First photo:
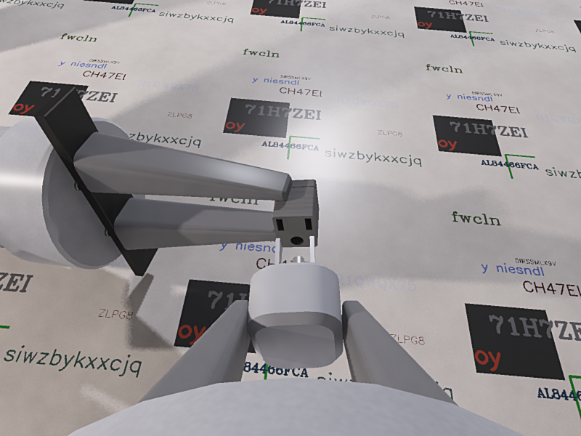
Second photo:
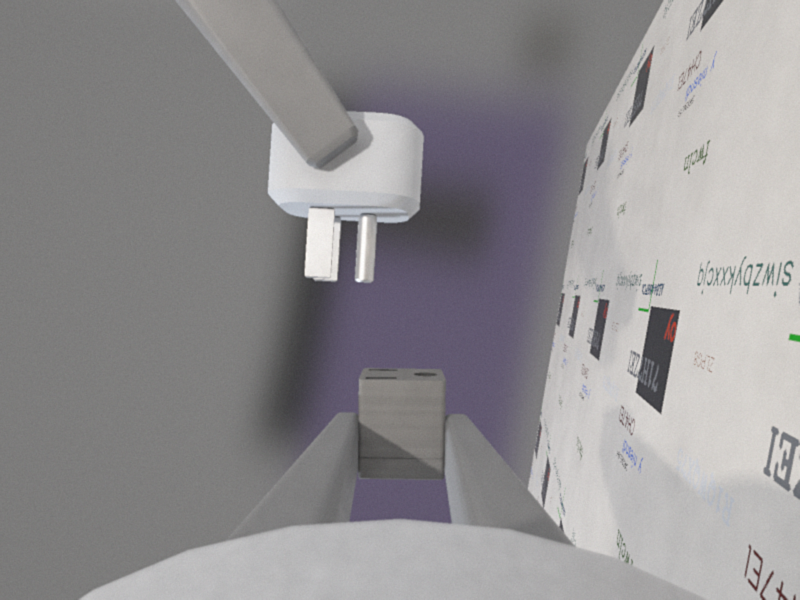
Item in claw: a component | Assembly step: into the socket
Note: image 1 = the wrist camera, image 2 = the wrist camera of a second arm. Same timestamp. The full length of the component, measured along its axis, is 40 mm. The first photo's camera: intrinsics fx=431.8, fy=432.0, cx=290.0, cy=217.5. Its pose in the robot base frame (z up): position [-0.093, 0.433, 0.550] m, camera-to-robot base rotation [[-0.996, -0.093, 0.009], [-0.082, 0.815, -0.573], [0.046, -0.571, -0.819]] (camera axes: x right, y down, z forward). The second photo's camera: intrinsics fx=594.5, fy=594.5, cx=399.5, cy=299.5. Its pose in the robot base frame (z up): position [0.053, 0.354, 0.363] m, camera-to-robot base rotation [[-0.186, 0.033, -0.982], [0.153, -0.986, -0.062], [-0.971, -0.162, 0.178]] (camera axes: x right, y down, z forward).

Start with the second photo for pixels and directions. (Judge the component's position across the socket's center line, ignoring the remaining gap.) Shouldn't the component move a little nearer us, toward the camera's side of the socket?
Yes
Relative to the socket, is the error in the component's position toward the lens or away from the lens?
Away from the lens
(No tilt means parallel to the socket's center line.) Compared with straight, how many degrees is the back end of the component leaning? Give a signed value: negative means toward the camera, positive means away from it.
+3°
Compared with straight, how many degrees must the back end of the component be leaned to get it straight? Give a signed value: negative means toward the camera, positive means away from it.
-3°
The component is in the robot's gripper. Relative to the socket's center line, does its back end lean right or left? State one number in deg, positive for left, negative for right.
-3
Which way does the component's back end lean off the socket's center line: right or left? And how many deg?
Right, 3 degrees
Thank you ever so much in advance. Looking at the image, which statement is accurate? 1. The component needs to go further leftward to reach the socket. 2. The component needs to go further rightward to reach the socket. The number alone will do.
2
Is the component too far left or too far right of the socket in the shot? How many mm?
Left, 15.9 mm
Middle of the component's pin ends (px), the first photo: [296, 249]
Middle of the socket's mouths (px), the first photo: [295, 232]
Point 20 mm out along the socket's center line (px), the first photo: [292, 267]
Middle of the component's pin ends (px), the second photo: [341, 280]
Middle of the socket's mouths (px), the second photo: [402, 374]
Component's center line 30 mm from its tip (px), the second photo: [348, 165]
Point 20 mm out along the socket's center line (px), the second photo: [403, 295]
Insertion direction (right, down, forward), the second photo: [-0.01, 1.00, 0.04]
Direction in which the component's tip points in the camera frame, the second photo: [-0.06, 1.00, -0.02]
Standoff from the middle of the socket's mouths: 23.5 mm
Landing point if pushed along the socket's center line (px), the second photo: [340, 370]
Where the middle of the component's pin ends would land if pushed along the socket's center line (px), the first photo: [300, 206]
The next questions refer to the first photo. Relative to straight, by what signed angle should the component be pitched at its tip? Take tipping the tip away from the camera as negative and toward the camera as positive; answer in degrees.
-2°
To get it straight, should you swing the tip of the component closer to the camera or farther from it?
farther
